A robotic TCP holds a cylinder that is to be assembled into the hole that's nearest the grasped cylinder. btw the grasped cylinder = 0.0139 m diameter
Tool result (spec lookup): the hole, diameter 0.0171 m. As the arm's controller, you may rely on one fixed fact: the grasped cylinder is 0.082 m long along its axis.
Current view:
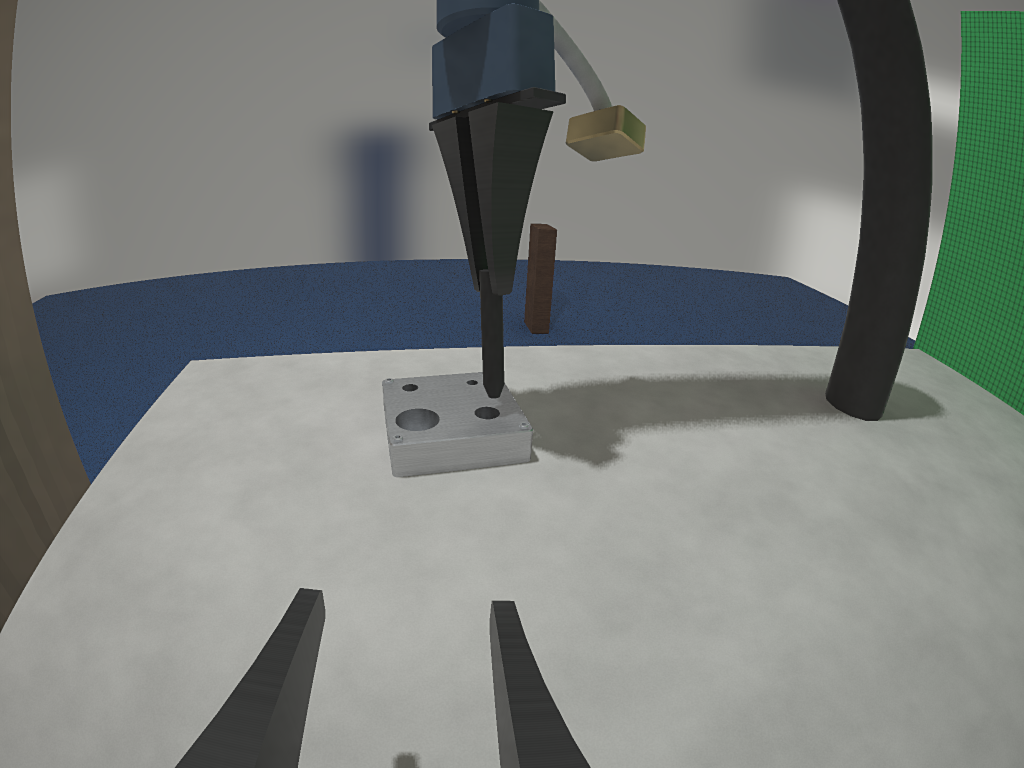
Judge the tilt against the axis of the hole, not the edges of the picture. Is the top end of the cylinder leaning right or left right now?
Left
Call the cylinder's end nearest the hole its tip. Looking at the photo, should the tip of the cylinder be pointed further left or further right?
It should be pointed further left.
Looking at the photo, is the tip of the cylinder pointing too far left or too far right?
It's pointing too far right.
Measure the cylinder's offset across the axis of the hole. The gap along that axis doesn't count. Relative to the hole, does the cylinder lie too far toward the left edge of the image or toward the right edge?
It lies too far toward the right edge.
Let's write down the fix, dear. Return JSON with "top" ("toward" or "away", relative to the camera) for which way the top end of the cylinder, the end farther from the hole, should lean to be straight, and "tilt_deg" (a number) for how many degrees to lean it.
{"top": "toward", "tilt_deg": 7.0}
